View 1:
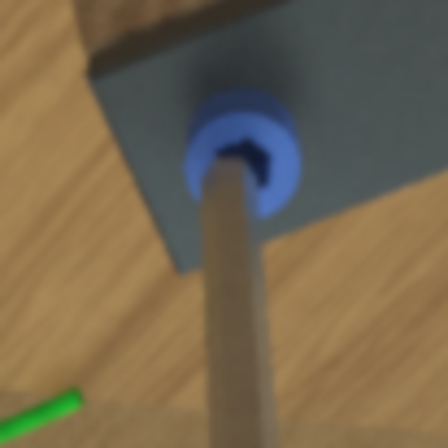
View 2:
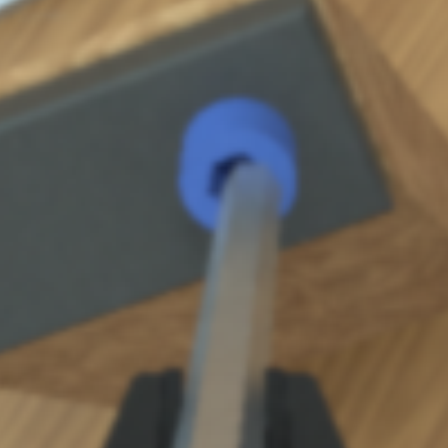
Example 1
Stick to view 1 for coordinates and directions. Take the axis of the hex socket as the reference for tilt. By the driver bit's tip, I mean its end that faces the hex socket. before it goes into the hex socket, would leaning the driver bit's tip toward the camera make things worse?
yes
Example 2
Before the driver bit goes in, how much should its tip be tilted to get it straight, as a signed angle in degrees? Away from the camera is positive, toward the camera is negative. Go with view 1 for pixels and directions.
+11°
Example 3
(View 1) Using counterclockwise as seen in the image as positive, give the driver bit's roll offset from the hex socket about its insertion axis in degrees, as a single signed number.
-23
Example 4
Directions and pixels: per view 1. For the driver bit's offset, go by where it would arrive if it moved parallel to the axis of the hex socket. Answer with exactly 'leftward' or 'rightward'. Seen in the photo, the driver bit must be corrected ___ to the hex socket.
rightward
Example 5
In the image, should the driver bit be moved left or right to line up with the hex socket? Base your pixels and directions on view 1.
Right
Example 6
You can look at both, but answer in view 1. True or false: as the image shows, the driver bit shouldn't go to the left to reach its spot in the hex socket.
True
